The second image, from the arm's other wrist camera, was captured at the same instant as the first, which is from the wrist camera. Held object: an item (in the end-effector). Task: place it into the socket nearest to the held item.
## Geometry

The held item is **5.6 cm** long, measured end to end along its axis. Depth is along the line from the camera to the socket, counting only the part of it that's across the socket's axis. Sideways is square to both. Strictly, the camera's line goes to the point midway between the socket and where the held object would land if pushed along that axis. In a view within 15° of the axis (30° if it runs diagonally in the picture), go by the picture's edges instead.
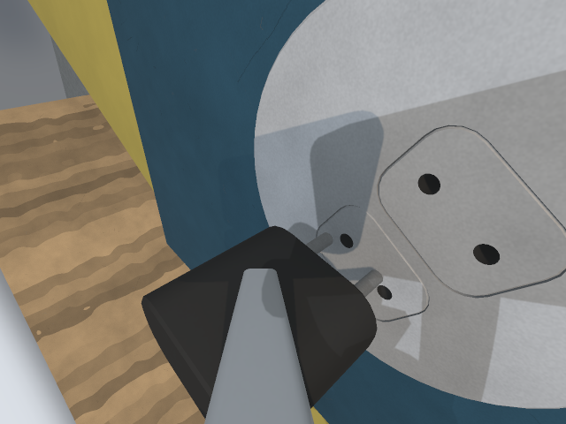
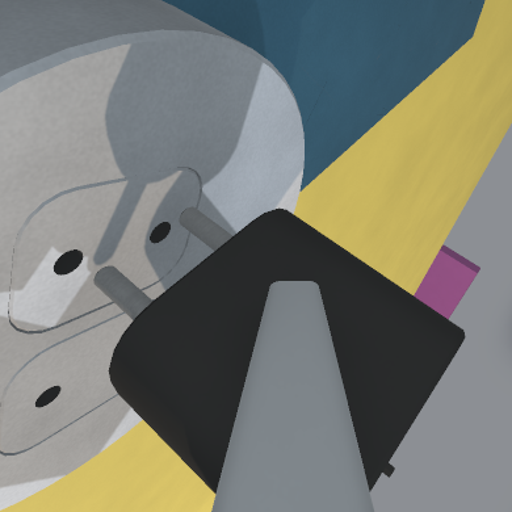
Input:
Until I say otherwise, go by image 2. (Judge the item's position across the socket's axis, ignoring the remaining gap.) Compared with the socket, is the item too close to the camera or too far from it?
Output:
Too far
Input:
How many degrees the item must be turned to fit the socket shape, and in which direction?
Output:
25° clockwise
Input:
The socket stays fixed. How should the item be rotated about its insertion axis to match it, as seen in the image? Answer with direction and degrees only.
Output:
clockwise 25 degrees
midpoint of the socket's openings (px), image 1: [365, 266]
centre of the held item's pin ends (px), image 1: [351, 255]
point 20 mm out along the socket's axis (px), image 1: [321, 301]
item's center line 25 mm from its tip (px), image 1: [293, 299]
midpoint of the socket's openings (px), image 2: [118, 246]
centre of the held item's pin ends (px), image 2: [147, 242]
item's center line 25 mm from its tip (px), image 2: [242, 321]
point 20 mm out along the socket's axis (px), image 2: [194, 310]
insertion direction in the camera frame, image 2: [-0.79, -0.51, 0.35]
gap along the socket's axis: 1.7 mm
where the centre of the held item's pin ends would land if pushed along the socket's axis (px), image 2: [141, 238]
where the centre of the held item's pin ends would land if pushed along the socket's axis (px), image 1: [355, 253]
